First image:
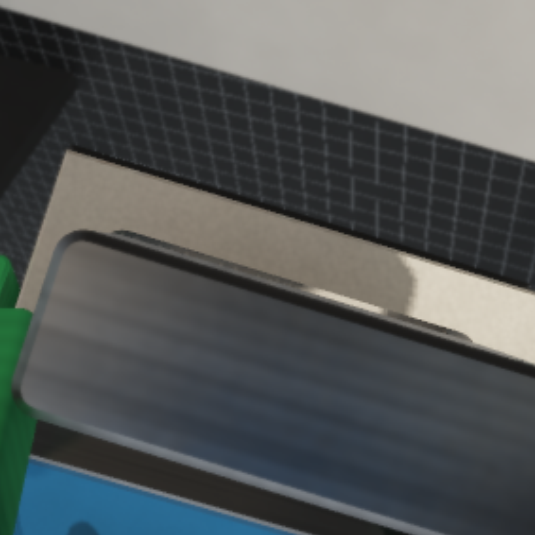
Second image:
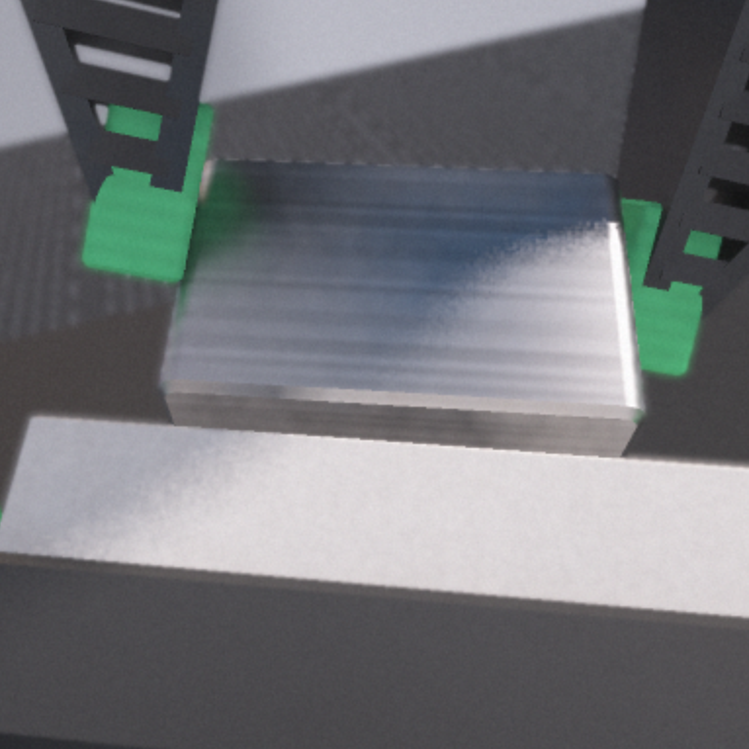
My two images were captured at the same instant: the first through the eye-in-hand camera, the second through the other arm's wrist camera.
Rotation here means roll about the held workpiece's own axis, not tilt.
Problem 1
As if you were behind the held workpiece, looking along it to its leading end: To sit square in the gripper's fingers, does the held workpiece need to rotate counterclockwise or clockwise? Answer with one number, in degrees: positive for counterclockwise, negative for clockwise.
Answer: +17
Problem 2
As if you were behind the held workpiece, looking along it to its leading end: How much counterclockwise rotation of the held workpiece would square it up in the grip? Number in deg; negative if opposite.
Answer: +17
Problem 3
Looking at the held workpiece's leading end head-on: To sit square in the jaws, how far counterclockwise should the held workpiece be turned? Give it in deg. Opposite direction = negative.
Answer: -17
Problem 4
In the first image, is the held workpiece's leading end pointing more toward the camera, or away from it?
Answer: Away
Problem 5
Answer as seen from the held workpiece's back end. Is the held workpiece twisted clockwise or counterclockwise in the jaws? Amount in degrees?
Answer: 17° clockwise
